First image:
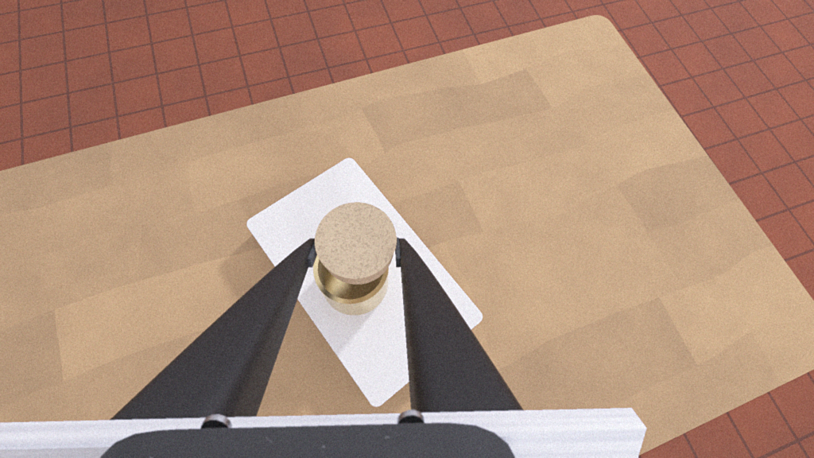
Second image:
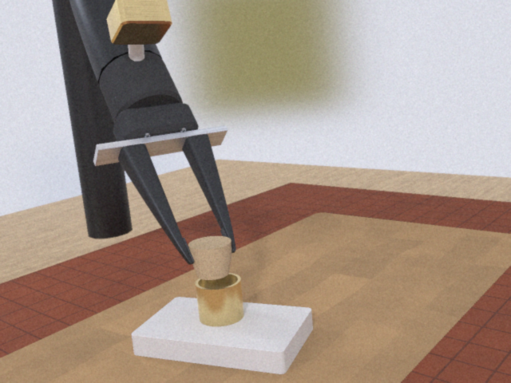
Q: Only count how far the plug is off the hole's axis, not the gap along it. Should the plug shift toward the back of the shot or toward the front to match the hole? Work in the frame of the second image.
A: Toward the back
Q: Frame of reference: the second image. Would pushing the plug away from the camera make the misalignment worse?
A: No
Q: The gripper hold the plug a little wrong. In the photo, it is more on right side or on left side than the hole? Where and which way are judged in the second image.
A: Left side
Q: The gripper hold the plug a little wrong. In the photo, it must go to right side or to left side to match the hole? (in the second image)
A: Right side
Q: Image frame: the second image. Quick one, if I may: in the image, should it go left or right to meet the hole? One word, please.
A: right
